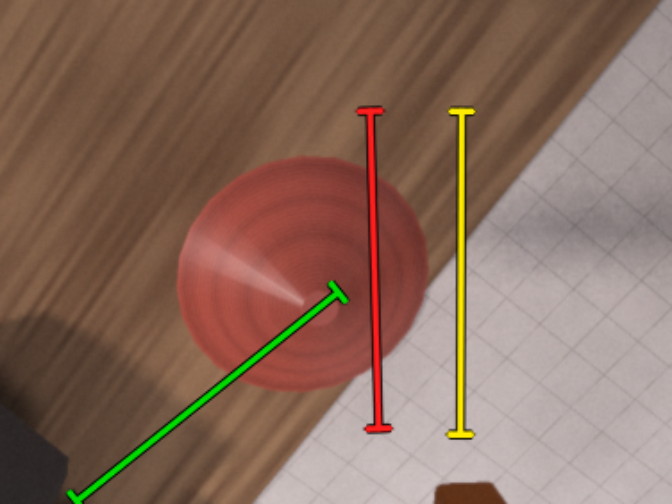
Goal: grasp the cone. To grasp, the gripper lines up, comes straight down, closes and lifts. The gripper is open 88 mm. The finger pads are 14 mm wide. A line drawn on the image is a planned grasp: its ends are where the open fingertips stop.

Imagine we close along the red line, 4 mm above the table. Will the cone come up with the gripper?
No.
